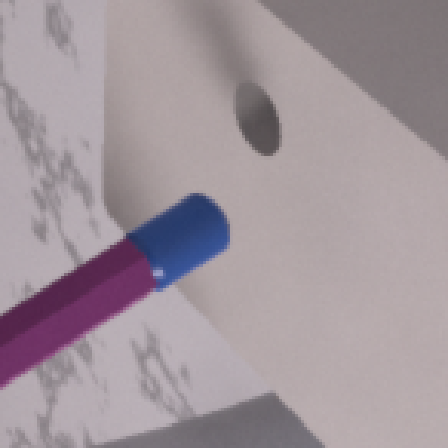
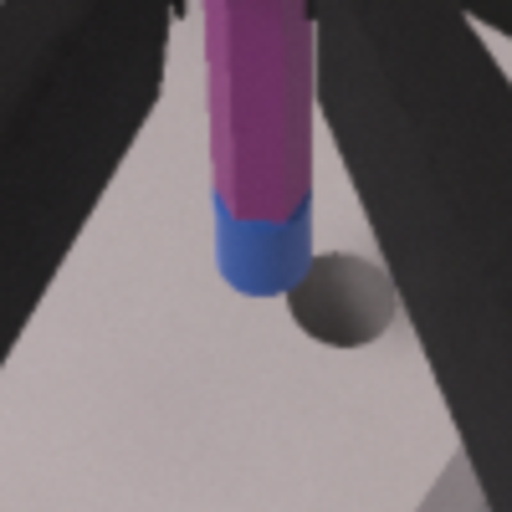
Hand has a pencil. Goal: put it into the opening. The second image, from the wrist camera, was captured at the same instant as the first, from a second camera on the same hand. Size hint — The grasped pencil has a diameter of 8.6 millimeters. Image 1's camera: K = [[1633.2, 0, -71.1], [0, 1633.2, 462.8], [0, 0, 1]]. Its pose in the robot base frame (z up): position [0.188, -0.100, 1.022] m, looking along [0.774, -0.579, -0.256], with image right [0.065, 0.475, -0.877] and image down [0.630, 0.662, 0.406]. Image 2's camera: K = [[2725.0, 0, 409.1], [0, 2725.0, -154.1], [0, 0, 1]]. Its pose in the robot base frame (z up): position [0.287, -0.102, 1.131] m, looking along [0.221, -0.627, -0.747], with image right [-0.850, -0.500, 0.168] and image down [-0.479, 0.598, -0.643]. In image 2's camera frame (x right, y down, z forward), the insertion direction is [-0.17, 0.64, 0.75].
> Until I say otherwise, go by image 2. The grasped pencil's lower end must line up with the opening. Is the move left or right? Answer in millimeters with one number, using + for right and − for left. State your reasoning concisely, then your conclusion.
Leading end at (264, 261), opening at (341, 299)
Gap along the axis ≈ 11.9 mm
Pushed straight in, it lands at (247, 329)
Its miss has a component of 82.7 px left
Scale that way ≈ 10.65 px/mm
Offset = 82.7 / 10.65 = 7.8 mm
=> 7.8
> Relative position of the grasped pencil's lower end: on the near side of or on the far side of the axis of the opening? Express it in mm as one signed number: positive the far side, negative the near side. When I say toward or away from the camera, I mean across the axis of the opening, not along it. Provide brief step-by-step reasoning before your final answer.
Image 2: leading end at (264, 261), opening at (341, 299)
Image 1: leading end at (214, 218), opening at (257, 119)
Let g be the gap along the axis, d the offset away from image 2's camera, and s the offset to the right in image 2
s ≈ -7.8 mm
In image 2 it looks 1.3 mm out along the axis: 0.53 g + 0.85 d + 0.02 s = 1.3
In image 1 it looks 9.6 mm out along the axis: 0.87 g + 0.44 d - 0.23 s = 9.6
Solving: g = 11.8 mm, d = -5.7 mm
=> -5.7
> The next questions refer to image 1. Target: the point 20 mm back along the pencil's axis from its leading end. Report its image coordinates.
(90, 295)
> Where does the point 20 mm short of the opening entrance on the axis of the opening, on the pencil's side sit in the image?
(129, 173)
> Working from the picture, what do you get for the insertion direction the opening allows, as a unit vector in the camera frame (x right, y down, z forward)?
[0.88, -0.41, 0.26]
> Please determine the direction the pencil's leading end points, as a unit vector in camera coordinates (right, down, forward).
[0.83, -0.53, 0.20]
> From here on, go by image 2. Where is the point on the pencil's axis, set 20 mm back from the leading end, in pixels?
(260, 135)
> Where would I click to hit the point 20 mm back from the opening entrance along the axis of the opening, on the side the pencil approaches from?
(374, 182)
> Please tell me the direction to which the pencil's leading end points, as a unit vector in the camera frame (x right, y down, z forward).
[-0.03, 0.65, 0.76]
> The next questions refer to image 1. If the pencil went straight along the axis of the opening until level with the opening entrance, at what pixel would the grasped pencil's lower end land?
(289, 184)
